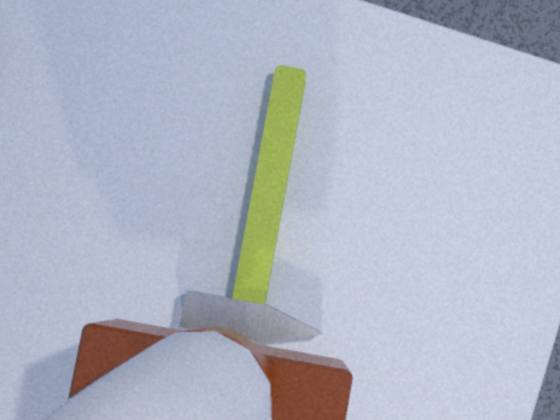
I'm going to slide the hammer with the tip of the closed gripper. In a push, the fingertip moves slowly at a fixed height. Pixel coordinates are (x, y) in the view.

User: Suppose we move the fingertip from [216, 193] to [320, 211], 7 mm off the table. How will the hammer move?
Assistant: It slides, and turns clockwise by about 40° (seen from above).
